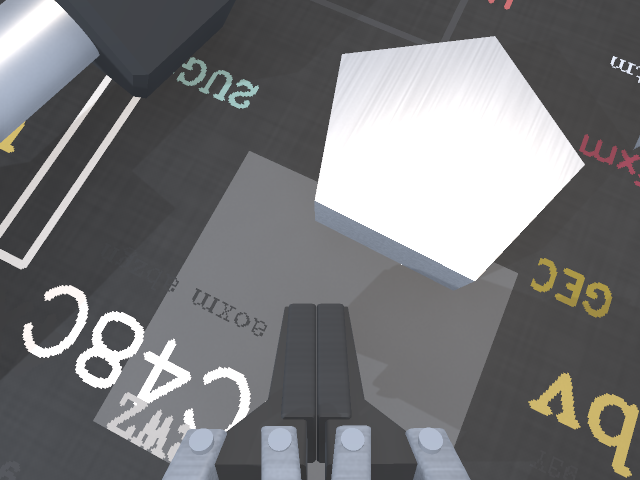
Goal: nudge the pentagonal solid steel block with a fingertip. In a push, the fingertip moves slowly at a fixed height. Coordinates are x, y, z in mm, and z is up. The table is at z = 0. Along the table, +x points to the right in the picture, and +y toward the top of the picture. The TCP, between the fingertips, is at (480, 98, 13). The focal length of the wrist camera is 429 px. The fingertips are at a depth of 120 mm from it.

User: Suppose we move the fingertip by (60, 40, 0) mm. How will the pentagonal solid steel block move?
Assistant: It slides, and turns counterclockwise by about 45° (seen from above).
